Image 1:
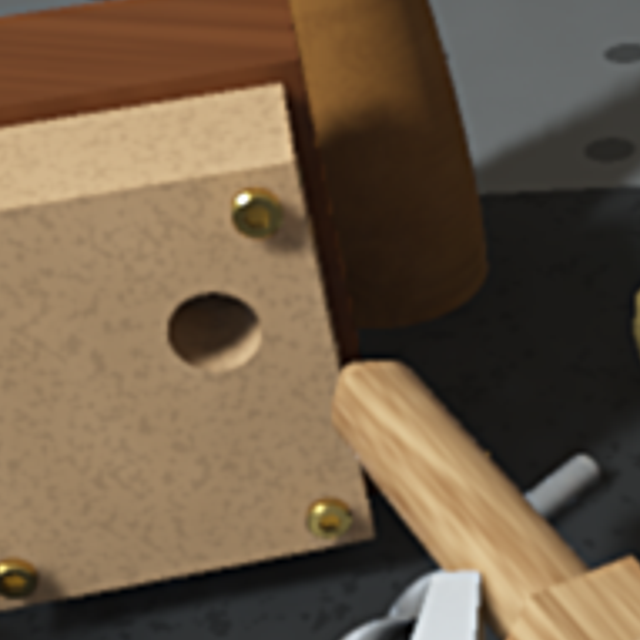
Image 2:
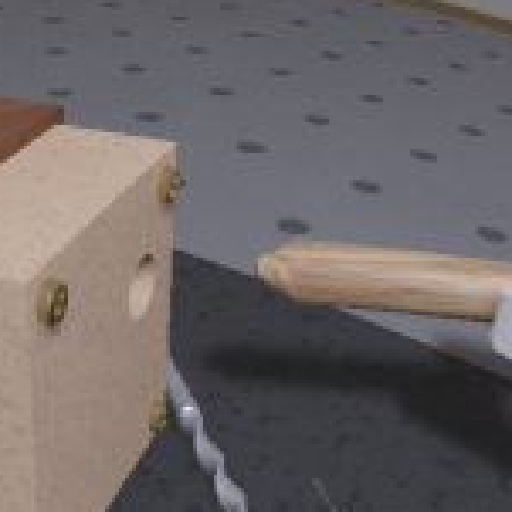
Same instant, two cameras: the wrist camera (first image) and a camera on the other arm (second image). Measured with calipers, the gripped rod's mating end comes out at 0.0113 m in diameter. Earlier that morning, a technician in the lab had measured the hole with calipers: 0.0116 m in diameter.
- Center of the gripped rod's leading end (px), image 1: [353, 377]
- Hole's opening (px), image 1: [214, 332]
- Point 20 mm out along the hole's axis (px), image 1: [220, 423]
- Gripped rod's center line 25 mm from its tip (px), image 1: [443, 484]
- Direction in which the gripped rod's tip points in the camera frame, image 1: [-0.50, -0.53, 0.68]
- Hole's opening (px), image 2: [142, 287]
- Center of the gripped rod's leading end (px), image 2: [257, 267]
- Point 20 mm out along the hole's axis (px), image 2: [258, 314]
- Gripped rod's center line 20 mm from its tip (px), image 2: [370, 277]
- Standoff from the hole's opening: 15 mm
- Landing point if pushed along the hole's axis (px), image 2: [175, 249]
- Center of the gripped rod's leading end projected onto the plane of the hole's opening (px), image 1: [342, 311]

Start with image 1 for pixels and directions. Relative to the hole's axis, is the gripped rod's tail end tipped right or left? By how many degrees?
Right, 17 degrees

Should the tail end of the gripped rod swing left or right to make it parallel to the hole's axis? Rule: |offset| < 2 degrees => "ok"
Left

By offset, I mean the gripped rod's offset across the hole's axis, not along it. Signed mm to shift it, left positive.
16 mm

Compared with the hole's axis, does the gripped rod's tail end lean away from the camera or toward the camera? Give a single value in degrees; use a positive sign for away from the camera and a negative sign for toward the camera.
-2

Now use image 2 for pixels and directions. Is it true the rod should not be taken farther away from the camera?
Yes

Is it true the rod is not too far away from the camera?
No

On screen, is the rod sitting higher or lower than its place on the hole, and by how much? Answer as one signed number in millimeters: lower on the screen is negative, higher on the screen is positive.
+8 mm

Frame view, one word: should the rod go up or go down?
down
